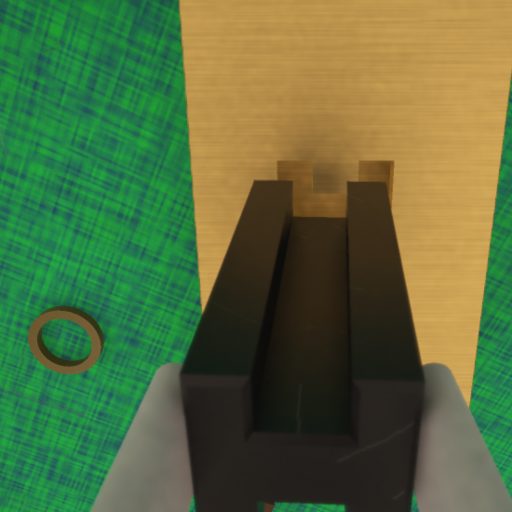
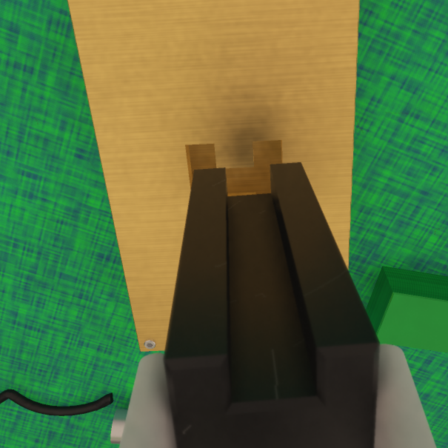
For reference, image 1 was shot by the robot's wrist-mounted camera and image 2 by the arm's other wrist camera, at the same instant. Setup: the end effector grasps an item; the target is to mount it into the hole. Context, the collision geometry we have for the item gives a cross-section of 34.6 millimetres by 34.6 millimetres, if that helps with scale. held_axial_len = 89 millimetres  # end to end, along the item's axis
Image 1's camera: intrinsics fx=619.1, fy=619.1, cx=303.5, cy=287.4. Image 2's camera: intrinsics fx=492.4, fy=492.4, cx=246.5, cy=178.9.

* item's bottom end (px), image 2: [250, 212]
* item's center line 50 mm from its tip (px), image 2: [260, 301]
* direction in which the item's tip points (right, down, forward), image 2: [-0.04, -0.37, 0.93]
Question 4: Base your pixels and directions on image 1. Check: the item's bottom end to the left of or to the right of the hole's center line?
left
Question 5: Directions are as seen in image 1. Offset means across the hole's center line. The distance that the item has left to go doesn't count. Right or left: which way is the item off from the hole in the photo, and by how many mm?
Left, 5.1 mm
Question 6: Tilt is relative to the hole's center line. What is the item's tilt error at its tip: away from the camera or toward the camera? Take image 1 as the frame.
The tip is off by 4° toward the camera.
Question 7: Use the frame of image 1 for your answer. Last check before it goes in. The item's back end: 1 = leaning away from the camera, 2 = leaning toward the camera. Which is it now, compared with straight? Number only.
1
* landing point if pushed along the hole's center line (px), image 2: [250, 184]
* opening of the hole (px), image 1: [334, 217]
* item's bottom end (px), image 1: [319, 239]
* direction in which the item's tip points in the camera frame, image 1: [0.05, -0.47, 0.88]
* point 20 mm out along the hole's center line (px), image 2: [235, 212]
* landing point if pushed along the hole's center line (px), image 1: [317, 217]
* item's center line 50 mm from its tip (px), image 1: [311, 336]
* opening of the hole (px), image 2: [236, 185]
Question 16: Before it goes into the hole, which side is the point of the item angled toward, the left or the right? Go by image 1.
It's angled toward the right.
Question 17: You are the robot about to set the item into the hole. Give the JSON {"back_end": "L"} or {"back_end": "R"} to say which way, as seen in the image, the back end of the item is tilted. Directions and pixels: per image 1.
{"back_end": "L"}
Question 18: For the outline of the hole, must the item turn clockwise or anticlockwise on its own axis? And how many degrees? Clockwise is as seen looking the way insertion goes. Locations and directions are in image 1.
0 deg
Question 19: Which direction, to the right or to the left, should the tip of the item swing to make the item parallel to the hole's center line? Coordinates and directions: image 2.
right
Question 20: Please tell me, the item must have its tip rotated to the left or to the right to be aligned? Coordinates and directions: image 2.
To the right.
